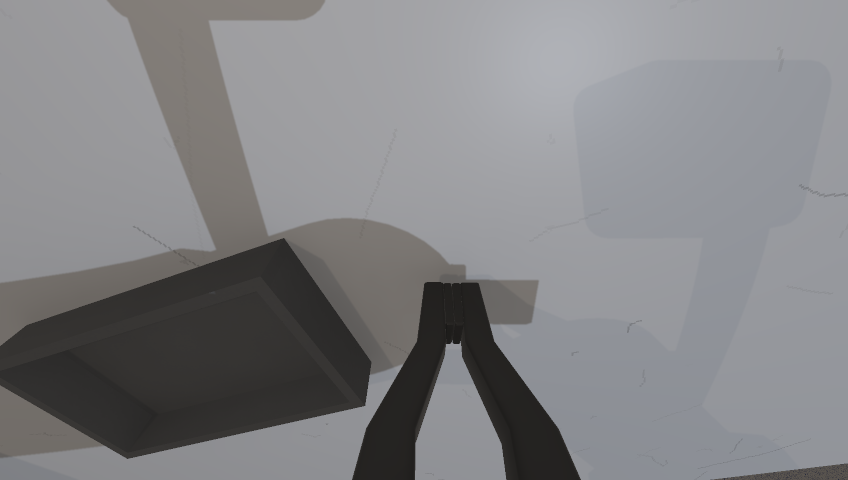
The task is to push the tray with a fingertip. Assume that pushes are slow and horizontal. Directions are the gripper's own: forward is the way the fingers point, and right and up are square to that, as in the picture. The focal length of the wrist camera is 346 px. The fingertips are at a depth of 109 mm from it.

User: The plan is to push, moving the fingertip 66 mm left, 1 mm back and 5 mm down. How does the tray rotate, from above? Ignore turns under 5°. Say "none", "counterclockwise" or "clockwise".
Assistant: counterclockwise

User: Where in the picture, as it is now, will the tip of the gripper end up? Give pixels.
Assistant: (243, 303)

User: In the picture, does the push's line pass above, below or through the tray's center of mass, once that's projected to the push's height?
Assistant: Above it

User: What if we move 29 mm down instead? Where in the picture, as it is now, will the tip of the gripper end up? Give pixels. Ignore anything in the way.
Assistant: (444, 340)

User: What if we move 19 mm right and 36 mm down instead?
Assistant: (492, 350)
